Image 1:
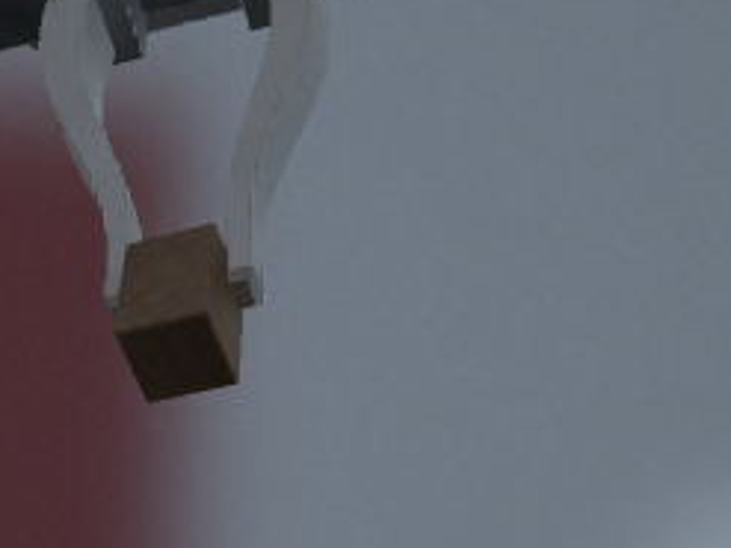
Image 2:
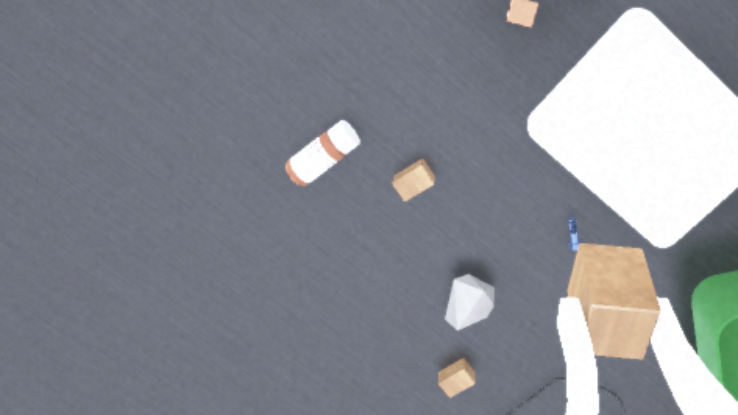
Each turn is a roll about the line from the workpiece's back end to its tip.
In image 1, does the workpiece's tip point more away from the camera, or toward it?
Toward
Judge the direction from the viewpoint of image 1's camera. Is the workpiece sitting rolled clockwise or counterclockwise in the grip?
Counterclockwise
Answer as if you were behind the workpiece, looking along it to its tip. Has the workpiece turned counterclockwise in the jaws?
No
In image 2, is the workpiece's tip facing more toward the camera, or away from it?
Away
